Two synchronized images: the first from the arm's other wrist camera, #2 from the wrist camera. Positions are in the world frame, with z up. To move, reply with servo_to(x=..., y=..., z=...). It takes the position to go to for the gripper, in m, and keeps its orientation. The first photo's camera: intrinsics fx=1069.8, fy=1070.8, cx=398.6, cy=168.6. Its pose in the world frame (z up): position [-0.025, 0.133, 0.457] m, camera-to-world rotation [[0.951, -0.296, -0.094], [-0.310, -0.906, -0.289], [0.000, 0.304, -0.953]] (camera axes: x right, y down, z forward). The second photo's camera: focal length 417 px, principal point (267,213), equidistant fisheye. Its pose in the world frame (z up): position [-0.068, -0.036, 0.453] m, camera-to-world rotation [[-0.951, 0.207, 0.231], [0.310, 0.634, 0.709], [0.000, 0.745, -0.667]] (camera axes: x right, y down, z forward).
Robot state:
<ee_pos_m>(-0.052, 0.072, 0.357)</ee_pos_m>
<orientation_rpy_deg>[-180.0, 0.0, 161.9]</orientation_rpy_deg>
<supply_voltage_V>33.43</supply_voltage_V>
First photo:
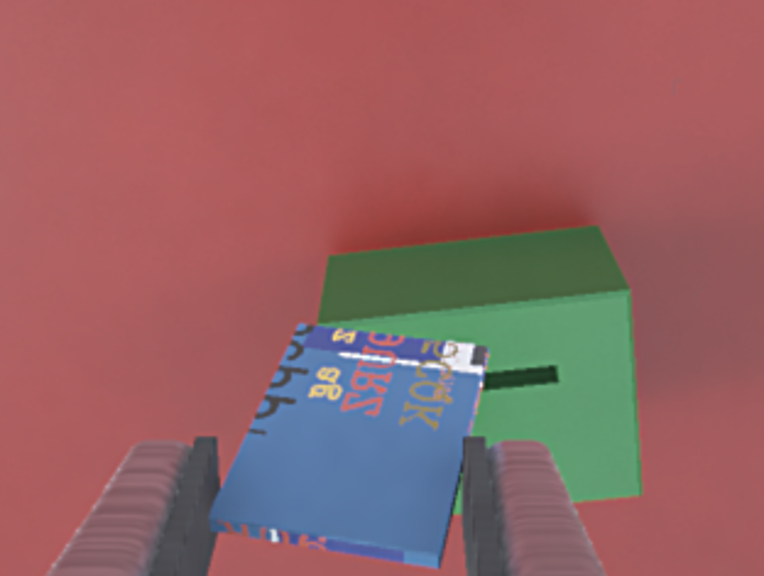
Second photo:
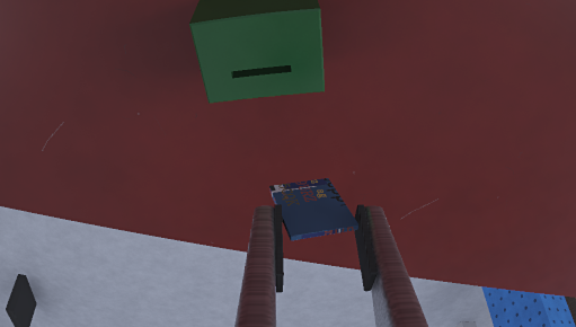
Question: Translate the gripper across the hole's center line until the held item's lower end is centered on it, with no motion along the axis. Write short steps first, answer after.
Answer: Now at (-0.052, 0.072, 0.357)
Move by (0.006, -0.031, 0.000)
x: -0.052 + 0.006 = -0.046
y: 0.072 - 0.031 = 0.041
z: 0.357 + 0.000 = 0.357
=> servo_to(x=-0.046, y=0.041, z=0.357)
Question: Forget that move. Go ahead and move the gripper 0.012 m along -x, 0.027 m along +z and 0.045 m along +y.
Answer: servo_to(x=-0.064, y=0.117, z=0.384)
